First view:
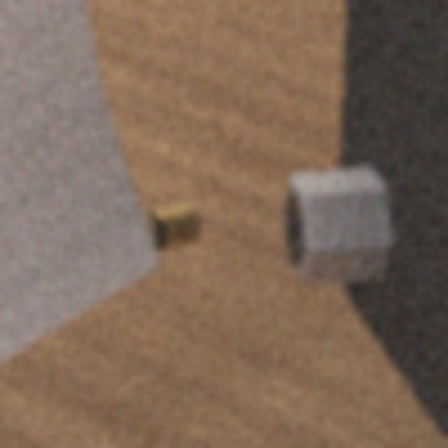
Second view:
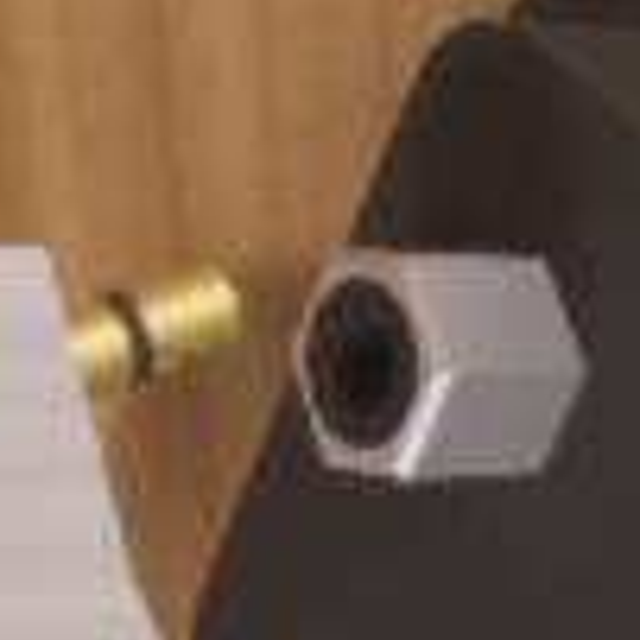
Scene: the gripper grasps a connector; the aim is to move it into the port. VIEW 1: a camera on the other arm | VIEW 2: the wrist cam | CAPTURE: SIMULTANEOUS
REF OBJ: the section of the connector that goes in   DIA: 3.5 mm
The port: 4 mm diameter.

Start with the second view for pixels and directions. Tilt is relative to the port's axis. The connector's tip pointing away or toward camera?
toward
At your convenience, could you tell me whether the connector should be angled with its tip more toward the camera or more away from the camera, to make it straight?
Away
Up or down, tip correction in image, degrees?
Down 18°
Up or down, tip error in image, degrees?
Up 18°
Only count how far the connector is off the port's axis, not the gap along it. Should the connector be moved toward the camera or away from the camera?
away from the camera
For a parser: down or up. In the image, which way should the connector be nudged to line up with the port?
down
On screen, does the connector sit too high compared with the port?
Yes
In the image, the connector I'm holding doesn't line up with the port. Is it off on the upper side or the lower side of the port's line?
upper
